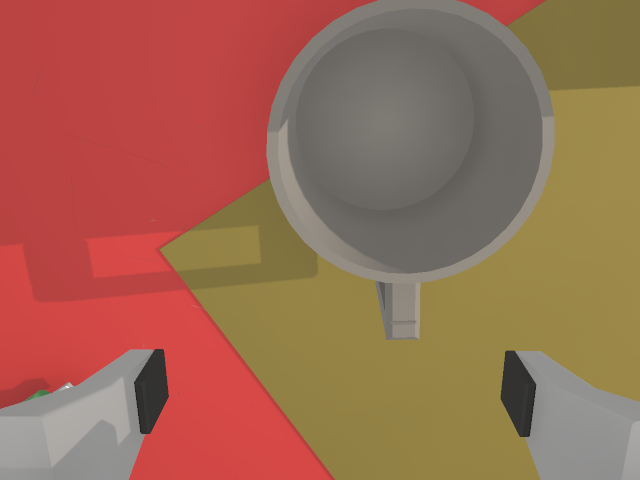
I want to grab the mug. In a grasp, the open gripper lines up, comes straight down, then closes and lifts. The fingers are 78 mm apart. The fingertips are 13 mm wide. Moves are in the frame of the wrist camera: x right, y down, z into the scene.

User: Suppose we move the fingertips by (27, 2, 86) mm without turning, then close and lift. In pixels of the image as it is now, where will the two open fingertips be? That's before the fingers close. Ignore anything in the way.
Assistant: (296, 325) and (497, 325)

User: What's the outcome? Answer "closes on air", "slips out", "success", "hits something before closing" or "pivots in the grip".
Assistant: success
